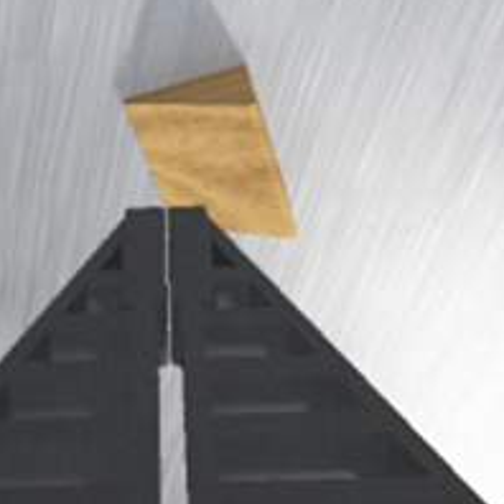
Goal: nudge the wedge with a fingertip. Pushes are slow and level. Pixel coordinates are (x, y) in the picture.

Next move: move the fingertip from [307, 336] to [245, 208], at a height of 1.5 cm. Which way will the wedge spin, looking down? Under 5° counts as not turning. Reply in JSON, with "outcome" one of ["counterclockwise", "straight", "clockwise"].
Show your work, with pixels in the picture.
In the picture, it goes mostly up.
The center of mass is at [225, 156]. Projected to the push's height, it's at [227, 172].
The push's line passes through the center of mass.
Pushing up, through the center of mass, slides it with almost no turn.
Answer: {"outcome": "straight"}
